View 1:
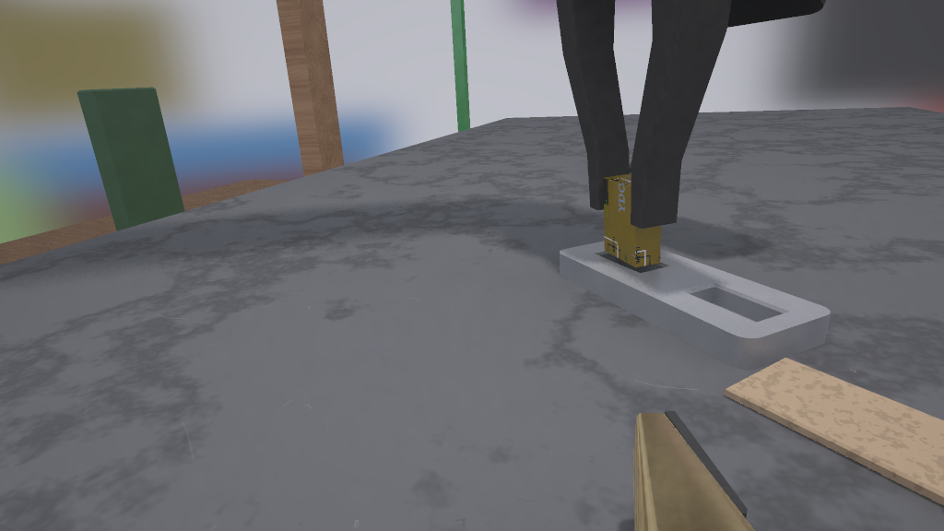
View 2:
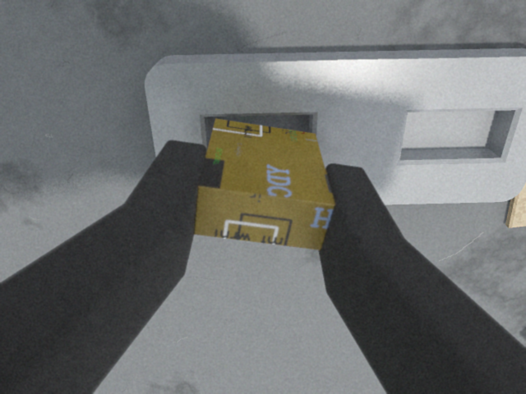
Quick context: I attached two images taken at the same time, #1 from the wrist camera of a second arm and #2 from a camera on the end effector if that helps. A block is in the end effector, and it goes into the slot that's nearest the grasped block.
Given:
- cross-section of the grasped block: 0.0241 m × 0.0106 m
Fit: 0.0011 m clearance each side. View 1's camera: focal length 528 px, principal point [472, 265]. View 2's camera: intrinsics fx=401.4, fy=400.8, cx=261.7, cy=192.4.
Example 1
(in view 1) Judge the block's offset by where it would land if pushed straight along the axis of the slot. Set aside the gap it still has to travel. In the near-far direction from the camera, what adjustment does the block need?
Move it farther from the camera.
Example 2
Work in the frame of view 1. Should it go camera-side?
No.
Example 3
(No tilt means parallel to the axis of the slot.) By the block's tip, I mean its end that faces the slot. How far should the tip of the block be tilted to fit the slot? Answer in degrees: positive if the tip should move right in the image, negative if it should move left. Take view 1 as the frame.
-3°
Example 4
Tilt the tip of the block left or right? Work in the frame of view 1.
Left
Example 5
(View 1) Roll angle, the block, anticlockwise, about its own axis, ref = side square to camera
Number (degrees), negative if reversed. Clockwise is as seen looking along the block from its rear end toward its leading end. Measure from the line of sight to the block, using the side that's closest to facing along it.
31
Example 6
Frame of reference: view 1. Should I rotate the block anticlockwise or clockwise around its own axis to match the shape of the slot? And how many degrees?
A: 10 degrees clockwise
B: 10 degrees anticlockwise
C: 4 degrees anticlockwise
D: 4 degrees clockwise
B
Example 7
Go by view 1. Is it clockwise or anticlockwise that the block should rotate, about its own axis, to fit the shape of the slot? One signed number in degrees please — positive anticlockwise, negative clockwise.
10
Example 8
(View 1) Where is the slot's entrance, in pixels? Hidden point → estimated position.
[630, 259]
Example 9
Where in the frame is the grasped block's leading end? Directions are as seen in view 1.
[631, 256]
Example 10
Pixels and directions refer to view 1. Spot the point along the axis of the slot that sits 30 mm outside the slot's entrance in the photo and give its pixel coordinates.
[634, 186]
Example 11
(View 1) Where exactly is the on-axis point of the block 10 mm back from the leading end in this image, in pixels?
[631, 232]
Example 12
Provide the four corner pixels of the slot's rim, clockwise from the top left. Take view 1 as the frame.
[597, 253], [621, 248], [666, 265], [640, 271]
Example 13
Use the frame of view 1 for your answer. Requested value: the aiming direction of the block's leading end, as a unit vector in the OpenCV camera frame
[0.10, 0.94, 0.33]
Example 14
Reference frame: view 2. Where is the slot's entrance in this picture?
[259, 141]
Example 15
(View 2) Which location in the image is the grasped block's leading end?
[262, 145]
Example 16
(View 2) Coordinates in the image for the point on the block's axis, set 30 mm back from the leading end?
[262, 217]
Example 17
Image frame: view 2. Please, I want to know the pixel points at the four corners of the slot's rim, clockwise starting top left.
[203, 118], [313, 115], [311, 164], [208, 166]
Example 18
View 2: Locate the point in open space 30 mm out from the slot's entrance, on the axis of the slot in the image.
[261, 205]
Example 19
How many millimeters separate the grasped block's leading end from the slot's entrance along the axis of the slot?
1.4 mm
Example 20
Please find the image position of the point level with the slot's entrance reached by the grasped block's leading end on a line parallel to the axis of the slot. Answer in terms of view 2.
[262, 143]
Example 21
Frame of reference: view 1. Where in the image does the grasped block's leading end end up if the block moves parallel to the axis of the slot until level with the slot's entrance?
[630, 260]
